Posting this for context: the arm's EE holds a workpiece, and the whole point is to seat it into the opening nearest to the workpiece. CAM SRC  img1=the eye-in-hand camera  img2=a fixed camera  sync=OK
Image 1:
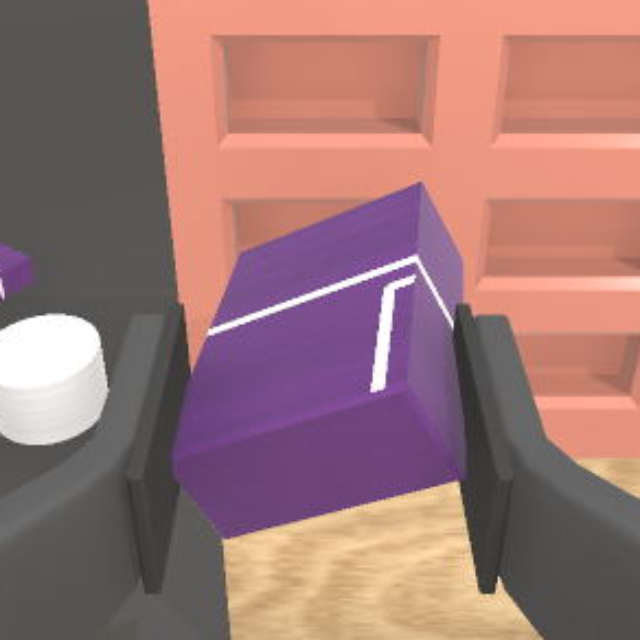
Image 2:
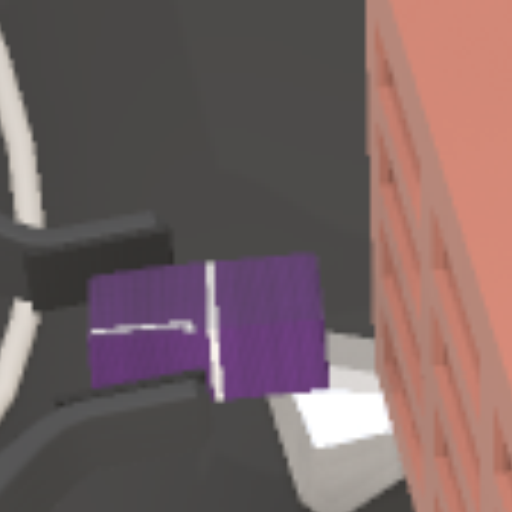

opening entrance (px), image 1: (324, 246)
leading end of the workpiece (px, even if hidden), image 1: (349, 254)
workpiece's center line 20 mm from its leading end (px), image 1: (328, 360)
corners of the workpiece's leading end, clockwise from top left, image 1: (246, 252), (420, 184), (457, 256), (287, 316)
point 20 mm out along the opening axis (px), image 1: (325, 334)
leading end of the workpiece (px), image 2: (323, 320)
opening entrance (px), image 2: (400, 315)
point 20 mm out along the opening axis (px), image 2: (273, 340)
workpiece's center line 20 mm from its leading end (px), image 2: (191, 332)
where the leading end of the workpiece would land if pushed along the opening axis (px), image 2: (404, 304)
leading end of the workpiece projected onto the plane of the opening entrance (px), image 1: (347, 204)

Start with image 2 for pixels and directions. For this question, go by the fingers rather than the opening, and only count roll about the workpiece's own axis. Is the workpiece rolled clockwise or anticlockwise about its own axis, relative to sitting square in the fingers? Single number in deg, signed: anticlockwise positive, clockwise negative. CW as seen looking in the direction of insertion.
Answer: 28

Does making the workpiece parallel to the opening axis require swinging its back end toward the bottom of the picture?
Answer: yes

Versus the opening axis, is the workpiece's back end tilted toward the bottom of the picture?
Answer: no

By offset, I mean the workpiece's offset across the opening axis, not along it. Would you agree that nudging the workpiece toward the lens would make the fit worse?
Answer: Yes

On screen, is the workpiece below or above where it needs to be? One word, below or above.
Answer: above

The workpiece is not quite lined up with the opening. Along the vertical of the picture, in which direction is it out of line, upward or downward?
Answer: Upward

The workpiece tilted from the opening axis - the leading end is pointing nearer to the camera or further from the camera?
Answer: nearer

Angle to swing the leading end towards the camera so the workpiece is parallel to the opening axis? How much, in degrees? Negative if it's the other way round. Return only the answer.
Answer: -6

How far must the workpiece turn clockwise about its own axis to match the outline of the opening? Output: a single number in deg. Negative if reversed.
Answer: 28
